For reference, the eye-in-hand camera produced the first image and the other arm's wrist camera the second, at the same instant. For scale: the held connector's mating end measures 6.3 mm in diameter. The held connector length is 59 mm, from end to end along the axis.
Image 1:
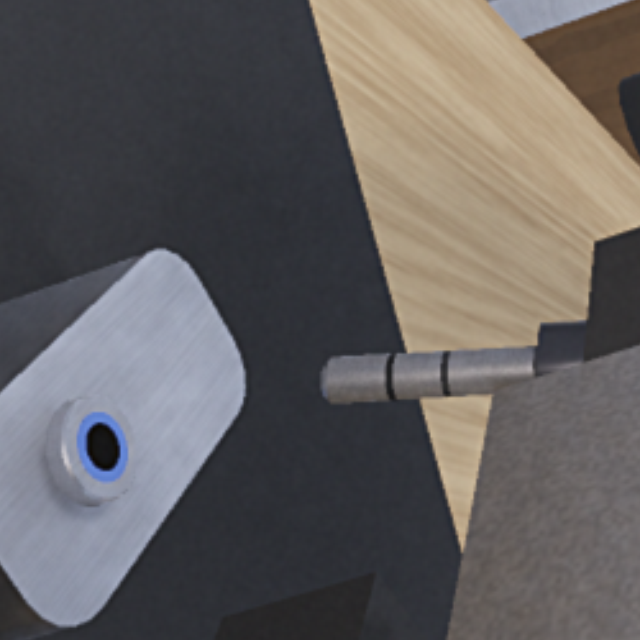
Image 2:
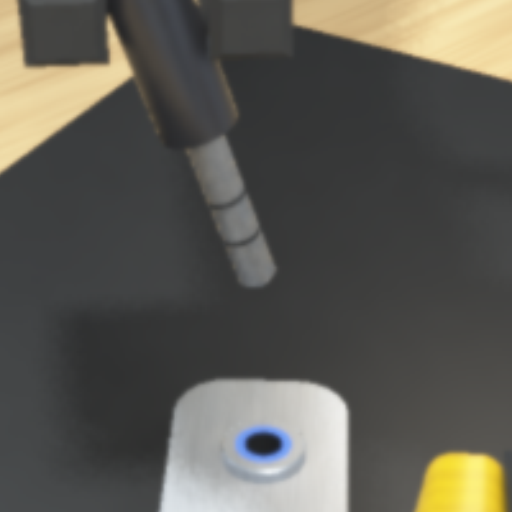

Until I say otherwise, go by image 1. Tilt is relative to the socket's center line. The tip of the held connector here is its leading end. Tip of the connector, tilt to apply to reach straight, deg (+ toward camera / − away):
-10°
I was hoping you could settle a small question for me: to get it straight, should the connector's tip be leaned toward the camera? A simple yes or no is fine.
No
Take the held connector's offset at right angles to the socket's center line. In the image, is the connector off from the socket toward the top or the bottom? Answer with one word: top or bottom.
bottom
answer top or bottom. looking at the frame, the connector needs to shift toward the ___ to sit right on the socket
top
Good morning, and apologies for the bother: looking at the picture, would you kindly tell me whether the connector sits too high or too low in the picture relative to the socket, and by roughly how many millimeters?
Too low, by 0.8 mm
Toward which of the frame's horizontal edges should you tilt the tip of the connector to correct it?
Toward the bottom edge
